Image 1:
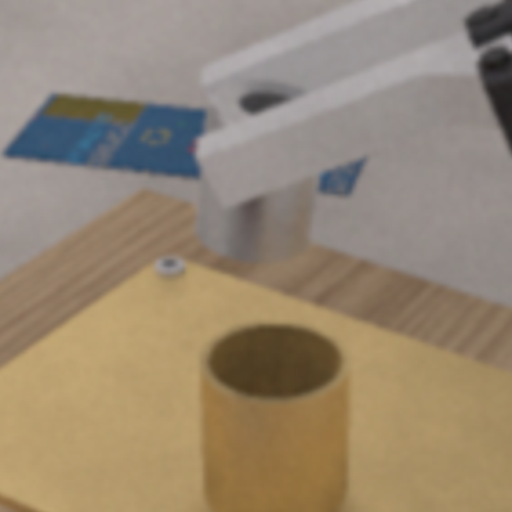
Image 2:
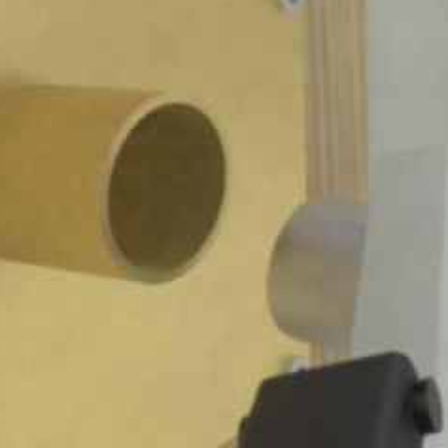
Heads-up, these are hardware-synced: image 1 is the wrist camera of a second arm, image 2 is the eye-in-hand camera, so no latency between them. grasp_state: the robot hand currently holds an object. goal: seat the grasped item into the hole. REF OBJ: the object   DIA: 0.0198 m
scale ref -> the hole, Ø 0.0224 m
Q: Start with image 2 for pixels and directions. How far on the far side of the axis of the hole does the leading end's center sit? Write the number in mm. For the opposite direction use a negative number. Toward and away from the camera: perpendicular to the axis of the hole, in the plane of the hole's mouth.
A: +15.5
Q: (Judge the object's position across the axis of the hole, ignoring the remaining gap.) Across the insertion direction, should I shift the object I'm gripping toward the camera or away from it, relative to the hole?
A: I should shift it toward the camera.
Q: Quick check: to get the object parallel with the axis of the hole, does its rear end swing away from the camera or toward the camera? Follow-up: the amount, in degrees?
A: Away, 5°
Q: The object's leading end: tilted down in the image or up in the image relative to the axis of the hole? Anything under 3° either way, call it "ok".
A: Up
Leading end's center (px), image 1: (252, 232)
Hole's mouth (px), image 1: (275, 360)
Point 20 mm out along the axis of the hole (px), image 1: (274, 257)
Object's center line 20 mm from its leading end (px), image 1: (266, 128)
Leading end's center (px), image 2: (317, 265)
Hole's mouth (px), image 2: (170, 186)
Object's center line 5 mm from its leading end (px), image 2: (345, 273)
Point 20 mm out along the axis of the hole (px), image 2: (289, 199)
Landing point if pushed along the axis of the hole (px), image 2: (234, 254)
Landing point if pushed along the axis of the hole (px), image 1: (253, 306)
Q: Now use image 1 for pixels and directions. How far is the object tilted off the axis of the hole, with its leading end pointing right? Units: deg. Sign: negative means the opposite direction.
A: -7
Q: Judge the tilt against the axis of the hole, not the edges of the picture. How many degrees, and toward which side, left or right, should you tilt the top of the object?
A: 7 degrees, left
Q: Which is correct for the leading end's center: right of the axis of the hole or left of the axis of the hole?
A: Left
